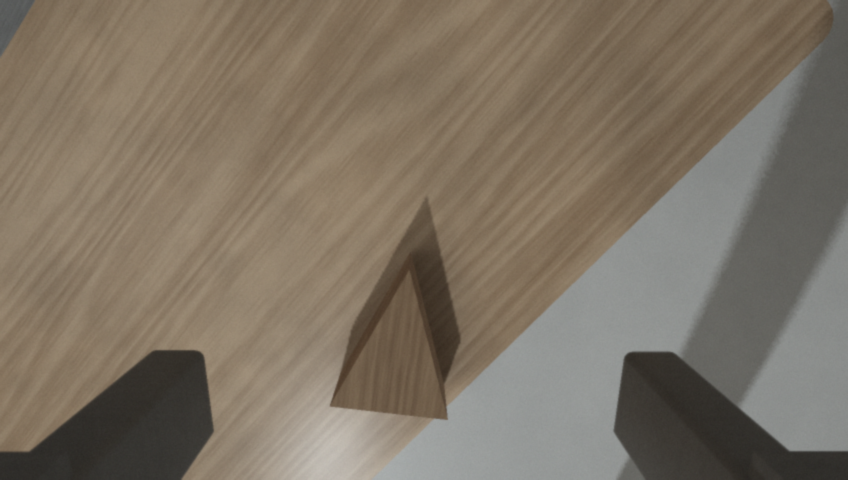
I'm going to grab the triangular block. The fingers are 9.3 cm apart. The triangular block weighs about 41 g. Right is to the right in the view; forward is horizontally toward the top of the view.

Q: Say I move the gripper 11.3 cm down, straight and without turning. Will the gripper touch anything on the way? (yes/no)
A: no

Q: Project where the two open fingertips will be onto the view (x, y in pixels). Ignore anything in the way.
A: [321, 253] and [510, 255]
